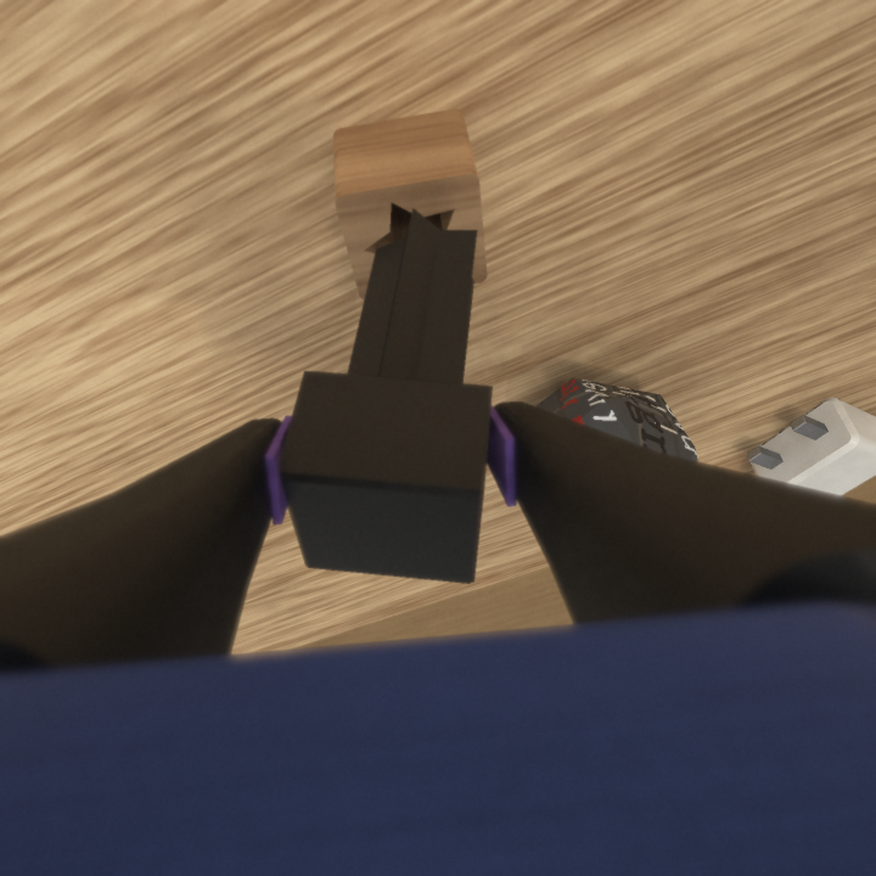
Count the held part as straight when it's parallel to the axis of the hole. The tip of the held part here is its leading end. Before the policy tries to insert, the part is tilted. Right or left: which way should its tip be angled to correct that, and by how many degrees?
Left, 12 degrees
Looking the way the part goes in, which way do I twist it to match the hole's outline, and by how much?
Counterclockwise, 7°
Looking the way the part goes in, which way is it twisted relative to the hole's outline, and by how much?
Clockwise, 7°
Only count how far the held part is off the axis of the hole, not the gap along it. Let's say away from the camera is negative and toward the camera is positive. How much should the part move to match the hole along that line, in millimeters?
-7 mm
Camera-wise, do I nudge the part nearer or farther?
farther
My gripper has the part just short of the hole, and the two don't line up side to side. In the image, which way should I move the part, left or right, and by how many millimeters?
Left, 3 mm
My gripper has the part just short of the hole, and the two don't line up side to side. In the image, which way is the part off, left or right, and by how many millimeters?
Right, 3 mm
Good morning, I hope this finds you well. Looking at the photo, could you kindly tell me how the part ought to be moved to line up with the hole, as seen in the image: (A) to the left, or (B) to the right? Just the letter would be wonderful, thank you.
A
